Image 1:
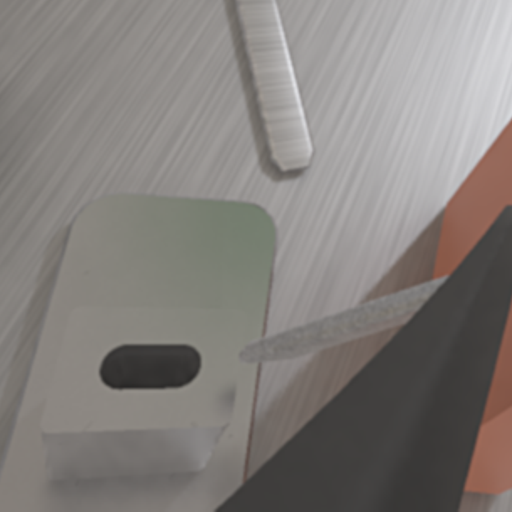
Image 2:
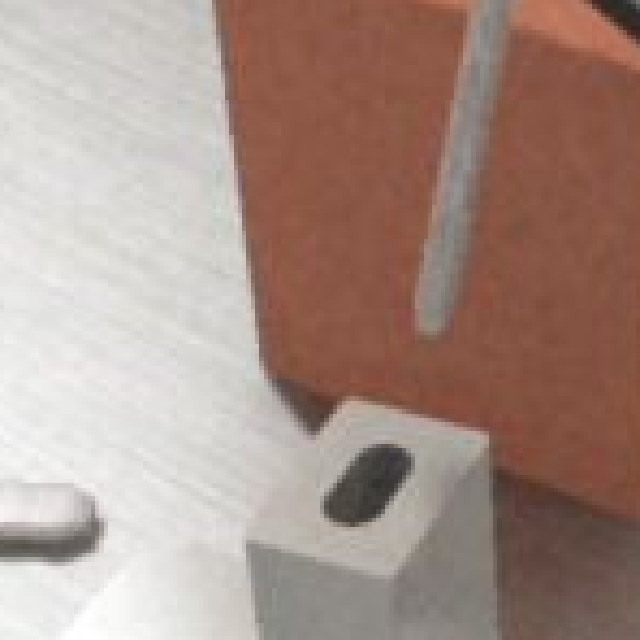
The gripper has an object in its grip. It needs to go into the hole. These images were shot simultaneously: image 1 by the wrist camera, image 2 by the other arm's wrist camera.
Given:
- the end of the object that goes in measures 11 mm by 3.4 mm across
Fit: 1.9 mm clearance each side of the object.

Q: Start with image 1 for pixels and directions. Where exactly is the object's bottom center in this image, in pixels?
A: x=255, y=355

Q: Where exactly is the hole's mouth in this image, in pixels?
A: x=151, y=366

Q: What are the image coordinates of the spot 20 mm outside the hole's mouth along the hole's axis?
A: x=160, y=330

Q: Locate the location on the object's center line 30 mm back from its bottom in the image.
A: x=399, y=308

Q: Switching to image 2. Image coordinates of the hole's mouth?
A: x=368, y=484

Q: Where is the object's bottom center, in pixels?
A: x=429, y=331

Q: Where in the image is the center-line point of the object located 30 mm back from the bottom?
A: x=480, y=70

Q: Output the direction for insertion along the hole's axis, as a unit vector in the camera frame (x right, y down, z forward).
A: [-0.01, 0.73, 0.68]

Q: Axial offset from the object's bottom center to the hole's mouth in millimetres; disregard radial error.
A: 12.1 mm

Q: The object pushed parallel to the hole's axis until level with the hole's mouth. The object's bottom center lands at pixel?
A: x=435, y=413

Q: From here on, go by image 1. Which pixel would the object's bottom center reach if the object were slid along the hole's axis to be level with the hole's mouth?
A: x=245, y=375

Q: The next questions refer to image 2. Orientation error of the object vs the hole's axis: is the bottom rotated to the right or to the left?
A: left

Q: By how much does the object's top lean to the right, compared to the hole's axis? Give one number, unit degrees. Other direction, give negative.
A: 15.5

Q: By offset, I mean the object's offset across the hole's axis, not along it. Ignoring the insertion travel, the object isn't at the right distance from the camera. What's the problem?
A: It's too far from the camera.

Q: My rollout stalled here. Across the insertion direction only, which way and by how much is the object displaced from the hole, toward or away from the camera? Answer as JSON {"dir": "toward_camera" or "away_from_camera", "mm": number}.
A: {"dir": "away_from_camera", "mm": 11.9}

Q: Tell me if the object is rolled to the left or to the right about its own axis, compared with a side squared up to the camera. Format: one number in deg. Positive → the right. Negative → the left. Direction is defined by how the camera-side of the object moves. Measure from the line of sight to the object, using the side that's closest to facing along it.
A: -9.0

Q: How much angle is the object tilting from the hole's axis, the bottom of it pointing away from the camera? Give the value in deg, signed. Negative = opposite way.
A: -30.6

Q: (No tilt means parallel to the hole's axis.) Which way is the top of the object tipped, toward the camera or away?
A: away

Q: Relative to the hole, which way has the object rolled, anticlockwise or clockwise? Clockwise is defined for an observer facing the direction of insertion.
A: anticlockwise

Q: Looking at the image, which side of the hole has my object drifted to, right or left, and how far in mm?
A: Right, 8.4 mm

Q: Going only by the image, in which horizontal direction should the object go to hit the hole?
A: Leftward
